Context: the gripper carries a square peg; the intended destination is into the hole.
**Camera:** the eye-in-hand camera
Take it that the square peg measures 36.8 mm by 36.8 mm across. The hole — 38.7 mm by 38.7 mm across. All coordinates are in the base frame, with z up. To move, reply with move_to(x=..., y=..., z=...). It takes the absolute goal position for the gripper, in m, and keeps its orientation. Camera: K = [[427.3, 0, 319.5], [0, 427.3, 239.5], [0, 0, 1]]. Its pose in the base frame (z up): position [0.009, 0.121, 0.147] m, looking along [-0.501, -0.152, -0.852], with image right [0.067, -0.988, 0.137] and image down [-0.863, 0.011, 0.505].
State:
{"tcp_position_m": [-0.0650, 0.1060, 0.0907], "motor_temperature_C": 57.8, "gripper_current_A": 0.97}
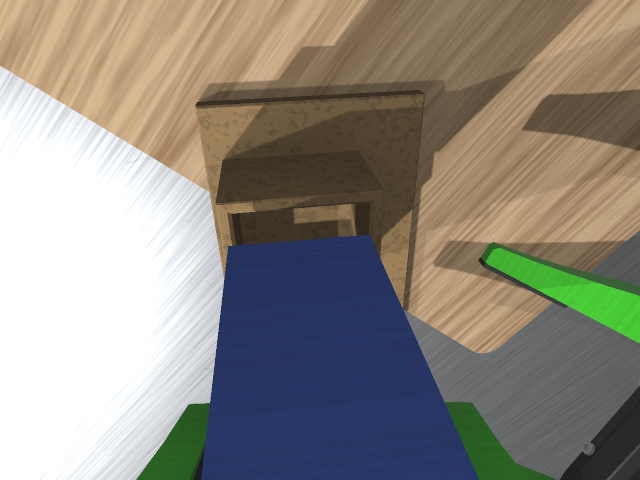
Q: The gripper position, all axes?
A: [-0.0650, 0.1060, 0.0907]

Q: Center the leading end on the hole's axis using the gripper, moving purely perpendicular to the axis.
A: move_to(x=-0.0619, y=0.1045, z=0.0907)
